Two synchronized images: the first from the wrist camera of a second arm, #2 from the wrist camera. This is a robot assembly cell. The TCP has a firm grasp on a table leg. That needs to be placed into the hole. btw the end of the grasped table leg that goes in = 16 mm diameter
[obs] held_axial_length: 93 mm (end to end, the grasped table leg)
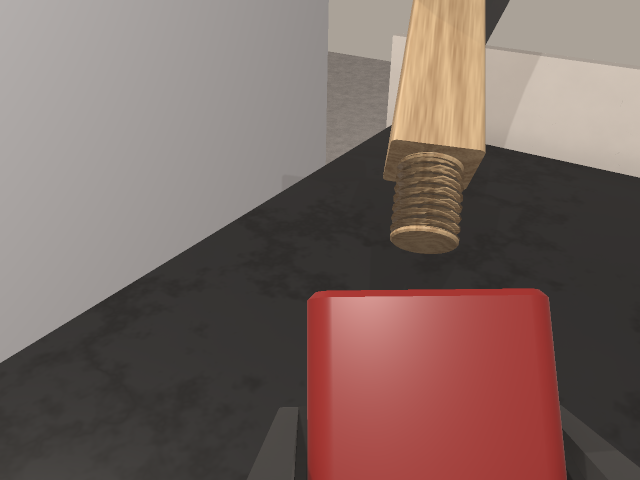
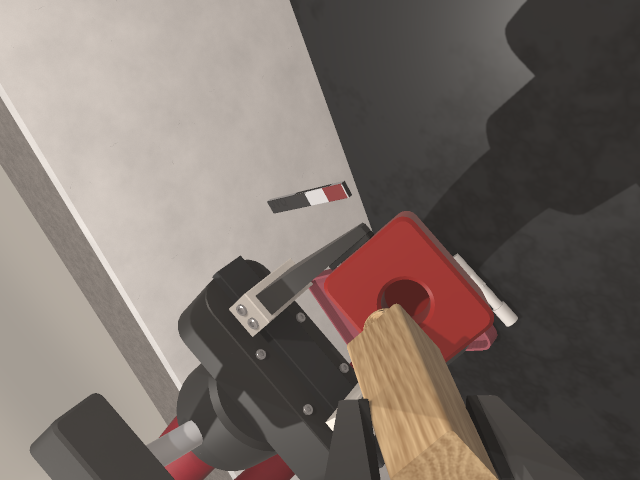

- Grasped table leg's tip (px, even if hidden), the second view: (386, 330)
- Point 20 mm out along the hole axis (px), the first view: (412, 219)
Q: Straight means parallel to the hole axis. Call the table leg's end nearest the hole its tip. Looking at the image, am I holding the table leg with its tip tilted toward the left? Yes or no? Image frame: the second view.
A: Yes
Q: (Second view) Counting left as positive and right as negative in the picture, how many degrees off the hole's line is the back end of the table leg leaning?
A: -10°
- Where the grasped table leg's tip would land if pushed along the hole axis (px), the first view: (426, 296)
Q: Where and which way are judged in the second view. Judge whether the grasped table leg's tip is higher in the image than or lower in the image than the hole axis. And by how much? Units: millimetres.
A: 6.4 mm lower
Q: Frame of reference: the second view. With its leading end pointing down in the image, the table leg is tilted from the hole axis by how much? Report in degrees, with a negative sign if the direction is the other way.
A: -2
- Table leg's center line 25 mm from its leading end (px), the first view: (432, 145)
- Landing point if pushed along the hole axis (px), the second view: (388, 321)
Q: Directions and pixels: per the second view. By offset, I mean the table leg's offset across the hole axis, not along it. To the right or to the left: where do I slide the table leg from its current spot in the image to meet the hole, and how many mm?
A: To the right, 6.0 mm
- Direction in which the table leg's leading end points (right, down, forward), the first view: [-0.14, 0.93, -0.33]
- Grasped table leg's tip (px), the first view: (423, 242)
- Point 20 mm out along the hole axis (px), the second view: (403, 317)
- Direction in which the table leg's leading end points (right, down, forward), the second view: [-0.01, -0.14, 0.99]
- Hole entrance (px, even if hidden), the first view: (416, 301)
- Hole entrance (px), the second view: (405, 304)
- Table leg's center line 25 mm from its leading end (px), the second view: (395, 355)
